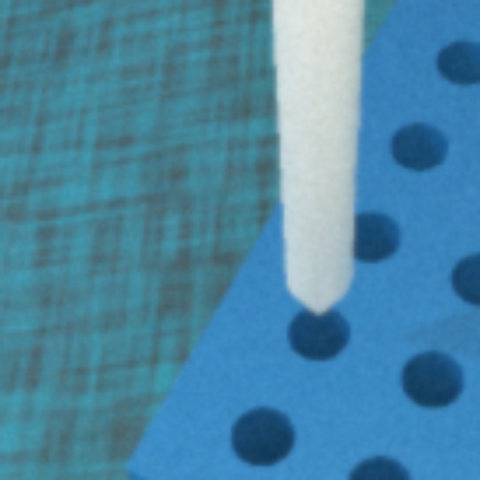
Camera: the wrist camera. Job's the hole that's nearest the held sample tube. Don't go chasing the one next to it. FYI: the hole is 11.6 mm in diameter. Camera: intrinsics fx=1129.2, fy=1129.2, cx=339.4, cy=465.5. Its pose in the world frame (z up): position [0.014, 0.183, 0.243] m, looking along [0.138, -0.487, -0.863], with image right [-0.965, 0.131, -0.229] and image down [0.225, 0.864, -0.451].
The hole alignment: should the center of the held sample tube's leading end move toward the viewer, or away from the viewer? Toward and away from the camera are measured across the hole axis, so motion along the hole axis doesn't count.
Away
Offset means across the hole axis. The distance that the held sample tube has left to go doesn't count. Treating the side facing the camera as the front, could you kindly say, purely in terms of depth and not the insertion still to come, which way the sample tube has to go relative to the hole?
Toward the back
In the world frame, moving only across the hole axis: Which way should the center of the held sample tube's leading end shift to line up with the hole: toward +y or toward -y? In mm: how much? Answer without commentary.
2.2 mm -y
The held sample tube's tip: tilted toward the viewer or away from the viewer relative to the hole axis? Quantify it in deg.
0.6° toward
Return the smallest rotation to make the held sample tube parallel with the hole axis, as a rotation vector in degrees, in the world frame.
[0, 3, 0]
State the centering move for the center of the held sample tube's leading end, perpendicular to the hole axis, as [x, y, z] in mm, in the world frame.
[0.3, -2.2, 0.3]
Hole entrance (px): [318, 333]
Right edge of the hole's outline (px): [350, 330]
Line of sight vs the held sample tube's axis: 30.9°
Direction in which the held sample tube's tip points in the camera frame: [-0.02, 0.39, 0.92]
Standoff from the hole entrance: 13.2 mm
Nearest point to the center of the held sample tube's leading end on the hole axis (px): [315, 296]
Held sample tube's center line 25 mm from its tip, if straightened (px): [311, 223]
